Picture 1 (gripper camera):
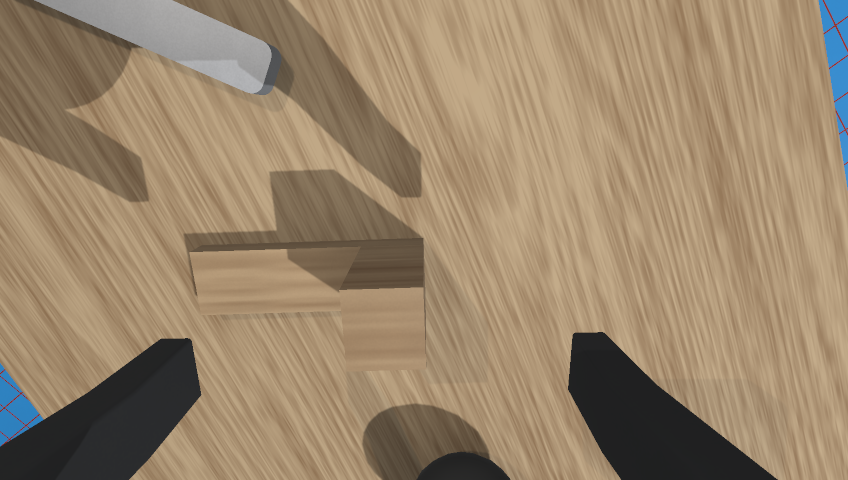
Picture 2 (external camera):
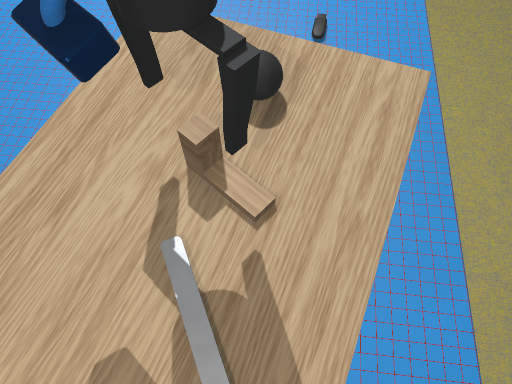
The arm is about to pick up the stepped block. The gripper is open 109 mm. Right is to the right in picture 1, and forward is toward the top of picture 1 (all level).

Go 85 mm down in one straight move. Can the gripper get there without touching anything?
No
